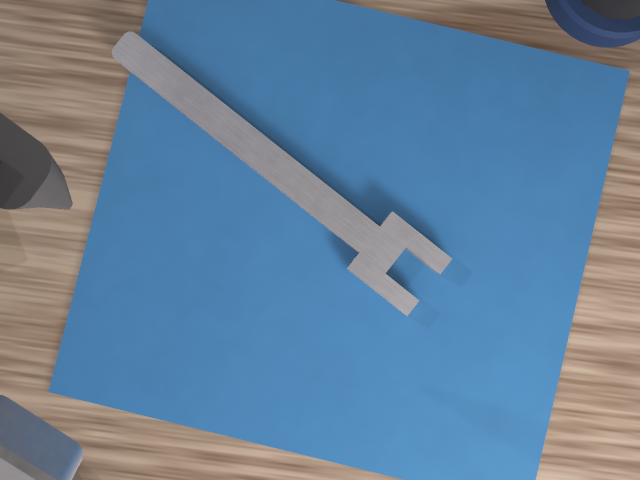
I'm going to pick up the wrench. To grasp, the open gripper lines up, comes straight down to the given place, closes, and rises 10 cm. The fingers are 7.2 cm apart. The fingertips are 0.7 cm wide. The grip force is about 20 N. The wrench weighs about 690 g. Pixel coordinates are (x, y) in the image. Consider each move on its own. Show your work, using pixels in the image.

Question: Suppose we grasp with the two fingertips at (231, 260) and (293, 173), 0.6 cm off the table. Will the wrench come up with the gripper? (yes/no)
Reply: Way in: a finger hits the wrench at (296, 174).
Answer: no

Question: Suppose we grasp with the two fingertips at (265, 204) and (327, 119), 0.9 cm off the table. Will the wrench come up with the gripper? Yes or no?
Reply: Way in: clear.
The fingers overlap it by 0.4 cm from their tips.
Width at the pads: 2.2 cm
Once gripped, the pads press on it head-on.
Weight: about 690 g
Center of mass: (288, 176), 0.1 cm horizontally from the middle of where it's gripped
The pads can hold that.
Answer: Yes
